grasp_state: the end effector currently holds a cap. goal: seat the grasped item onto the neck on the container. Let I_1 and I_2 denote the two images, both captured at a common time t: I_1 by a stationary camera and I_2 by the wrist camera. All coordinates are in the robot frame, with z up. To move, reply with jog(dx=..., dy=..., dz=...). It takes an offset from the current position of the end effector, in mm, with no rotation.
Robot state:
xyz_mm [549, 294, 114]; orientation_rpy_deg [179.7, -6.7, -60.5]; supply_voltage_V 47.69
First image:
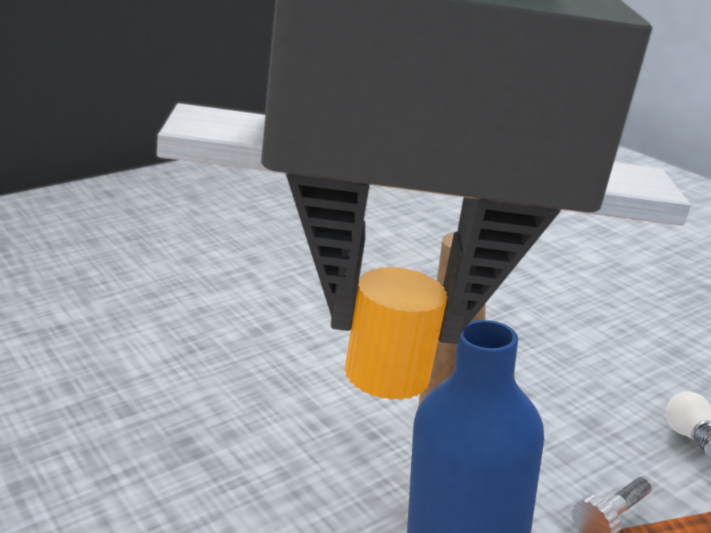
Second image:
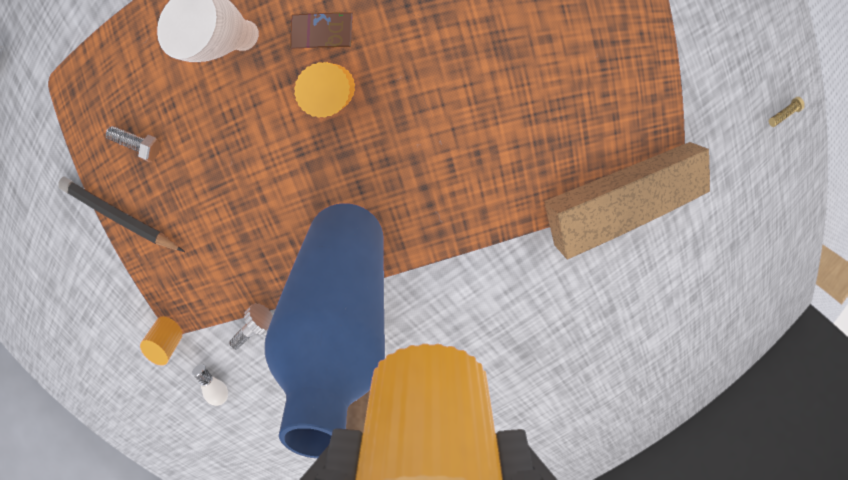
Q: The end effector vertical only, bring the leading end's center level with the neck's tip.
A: jog(dx=0, dy=0, dz=-4)
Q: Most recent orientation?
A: [179.7, -6.7, -60.5]
